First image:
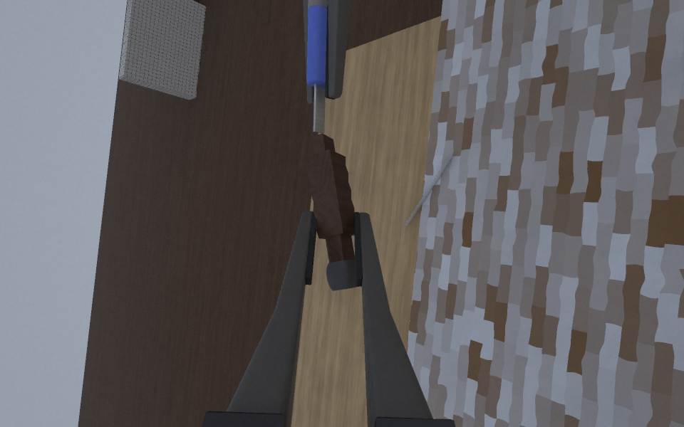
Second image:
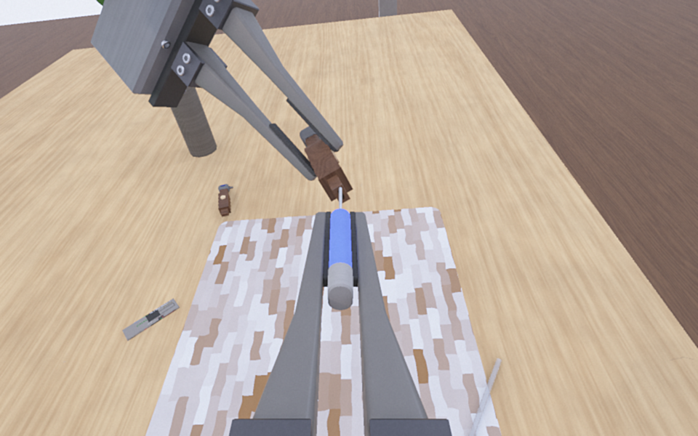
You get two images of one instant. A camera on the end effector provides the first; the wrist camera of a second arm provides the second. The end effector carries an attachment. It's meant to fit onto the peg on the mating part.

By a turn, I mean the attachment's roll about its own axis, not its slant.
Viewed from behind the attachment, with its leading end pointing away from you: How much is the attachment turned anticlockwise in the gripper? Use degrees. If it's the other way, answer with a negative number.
+29

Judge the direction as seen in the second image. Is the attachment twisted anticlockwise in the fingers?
no

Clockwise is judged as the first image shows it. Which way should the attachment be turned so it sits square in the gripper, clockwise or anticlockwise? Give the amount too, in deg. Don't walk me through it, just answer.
clockwise, 29 degrees

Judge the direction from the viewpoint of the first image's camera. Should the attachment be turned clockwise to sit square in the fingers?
yes

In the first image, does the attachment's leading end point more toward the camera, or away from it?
away
